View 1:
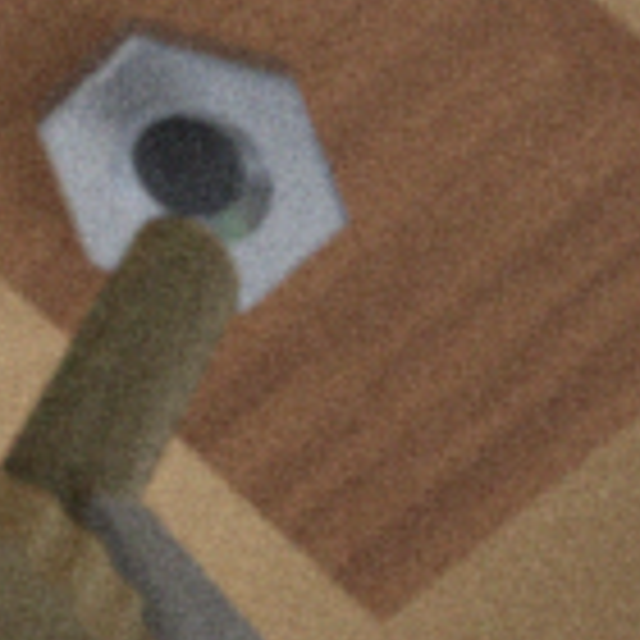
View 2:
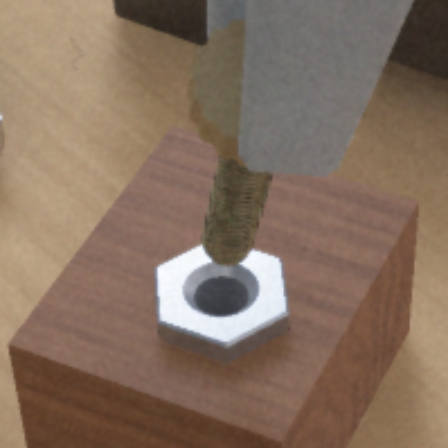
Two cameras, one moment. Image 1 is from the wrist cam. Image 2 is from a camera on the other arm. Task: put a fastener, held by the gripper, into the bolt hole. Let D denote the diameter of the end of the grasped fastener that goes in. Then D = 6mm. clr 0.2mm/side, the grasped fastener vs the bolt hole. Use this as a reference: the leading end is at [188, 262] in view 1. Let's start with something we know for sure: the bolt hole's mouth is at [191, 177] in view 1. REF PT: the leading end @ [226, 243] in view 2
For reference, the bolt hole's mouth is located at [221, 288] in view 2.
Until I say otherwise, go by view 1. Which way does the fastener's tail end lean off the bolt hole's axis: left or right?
Left
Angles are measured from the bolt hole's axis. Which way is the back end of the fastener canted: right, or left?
It's canted left.
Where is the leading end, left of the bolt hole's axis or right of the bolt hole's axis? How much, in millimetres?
Left, 1.3 mm
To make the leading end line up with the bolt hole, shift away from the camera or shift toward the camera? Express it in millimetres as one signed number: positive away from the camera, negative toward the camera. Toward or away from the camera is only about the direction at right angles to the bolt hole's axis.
-0.4
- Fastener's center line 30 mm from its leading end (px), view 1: [13, 587]
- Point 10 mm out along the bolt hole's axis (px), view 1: [214, 271]
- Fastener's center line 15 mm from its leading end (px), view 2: [241, 182]
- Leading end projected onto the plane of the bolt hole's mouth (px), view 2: [228, 294]
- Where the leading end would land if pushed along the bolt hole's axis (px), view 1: [170, 184]
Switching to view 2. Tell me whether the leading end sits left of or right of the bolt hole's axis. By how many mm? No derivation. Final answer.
Right, 0.9 mm
